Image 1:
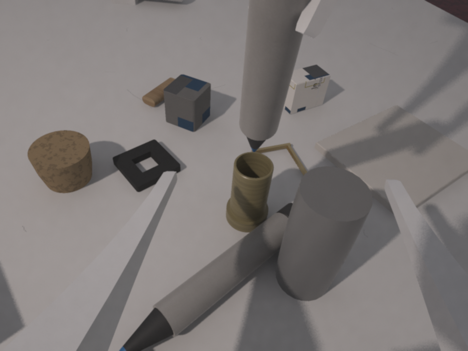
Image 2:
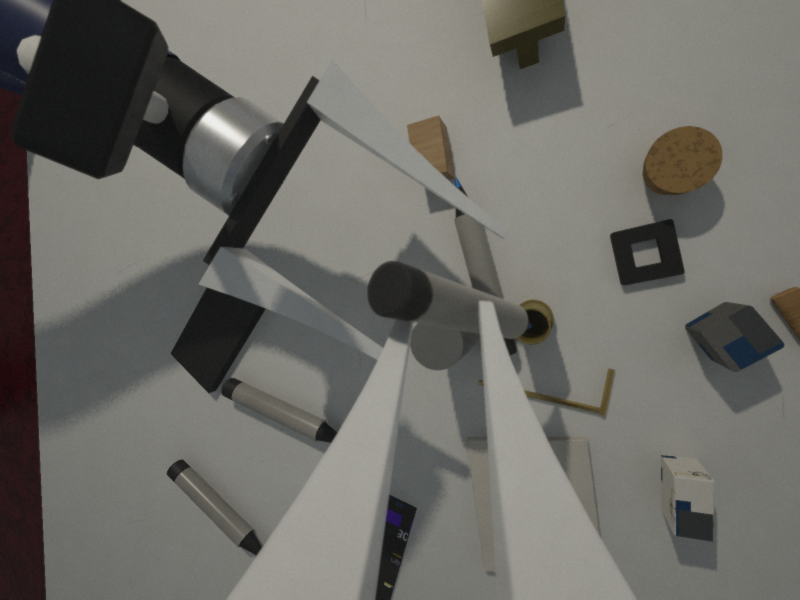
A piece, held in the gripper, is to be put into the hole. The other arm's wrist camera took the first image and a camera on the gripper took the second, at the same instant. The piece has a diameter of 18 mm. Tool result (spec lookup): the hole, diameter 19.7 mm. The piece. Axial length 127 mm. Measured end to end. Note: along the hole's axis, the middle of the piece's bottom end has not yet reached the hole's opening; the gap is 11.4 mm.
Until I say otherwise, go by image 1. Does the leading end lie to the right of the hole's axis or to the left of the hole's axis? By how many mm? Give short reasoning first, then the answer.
Leading end at (254, 150), hole at (253, 165)
Gap along the axis ≈ 11.4 mm
Pushed straight in, it lands at (251, 166)
Its miss has a component of 1.9 px to the left
Scale that way ≈ 1.83 px/mm
Offset = 1.9 / 1.83 = 1.0 mm
Answer: 1.0 mm left
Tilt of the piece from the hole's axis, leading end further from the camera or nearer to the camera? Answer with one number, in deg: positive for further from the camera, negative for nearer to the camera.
21
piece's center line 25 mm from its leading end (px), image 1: (258, 126)
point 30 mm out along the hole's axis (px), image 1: (260, 121)
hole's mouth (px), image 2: (530, 326)
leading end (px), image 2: (529, 325)
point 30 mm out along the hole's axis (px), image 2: (528, 333)
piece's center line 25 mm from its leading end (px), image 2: (512, 321)
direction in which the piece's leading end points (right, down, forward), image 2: [0.60, 0.14, 0.79]
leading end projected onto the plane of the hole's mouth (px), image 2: (530, 323)
